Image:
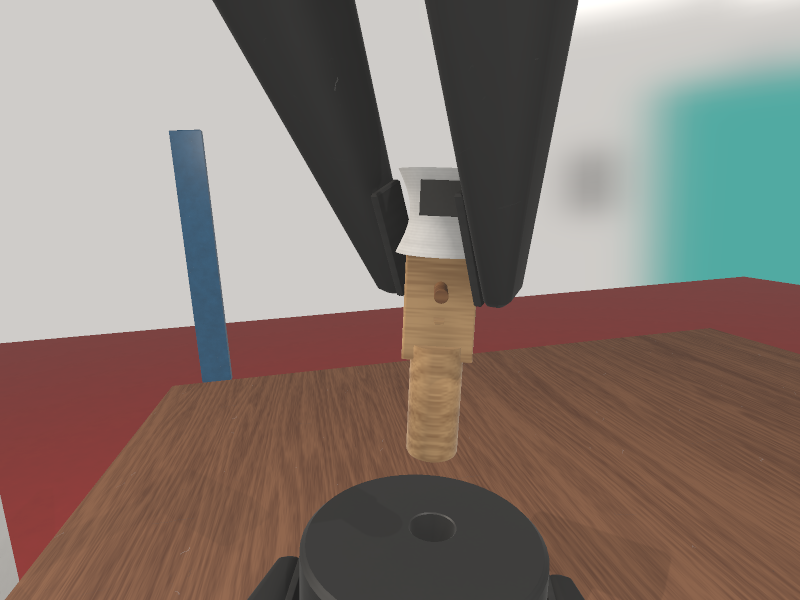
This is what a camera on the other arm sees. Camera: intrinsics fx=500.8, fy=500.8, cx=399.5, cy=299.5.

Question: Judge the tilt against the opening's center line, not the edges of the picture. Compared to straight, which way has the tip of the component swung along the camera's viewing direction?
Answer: Away from the camera
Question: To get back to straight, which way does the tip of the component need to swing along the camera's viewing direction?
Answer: Toward the camera
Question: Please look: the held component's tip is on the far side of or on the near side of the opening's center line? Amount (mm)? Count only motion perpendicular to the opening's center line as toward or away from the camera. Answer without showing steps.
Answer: near side, 9.9 mm
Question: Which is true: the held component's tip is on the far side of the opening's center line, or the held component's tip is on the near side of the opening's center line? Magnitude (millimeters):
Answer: near side, 9.9 mm
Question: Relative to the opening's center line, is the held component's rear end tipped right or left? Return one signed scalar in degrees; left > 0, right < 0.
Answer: -1
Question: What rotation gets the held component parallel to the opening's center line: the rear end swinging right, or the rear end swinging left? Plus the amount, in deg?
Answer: left, 1 degree
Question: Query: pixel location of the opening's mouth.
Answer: (432, 526)
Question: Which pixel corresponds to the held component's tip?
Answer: (431, 449)
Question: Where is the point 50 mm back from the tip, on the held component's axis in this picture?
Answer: (445, 207)
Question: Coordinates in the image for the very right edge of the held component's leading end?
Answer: (455, 451)
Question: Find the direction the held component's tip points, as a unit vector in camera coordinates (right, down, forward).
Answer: [-0.04, 0.98, 0.20]
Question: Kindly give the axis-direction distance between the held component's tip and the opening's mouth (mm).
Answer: 24.2 mm
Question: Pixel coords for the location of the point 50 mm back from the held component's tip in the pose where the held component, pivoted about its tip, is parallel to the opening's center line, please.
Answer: (440, 206)
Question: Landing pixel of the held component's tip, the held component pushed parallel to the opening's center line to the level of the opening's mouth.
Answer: (427, 553)
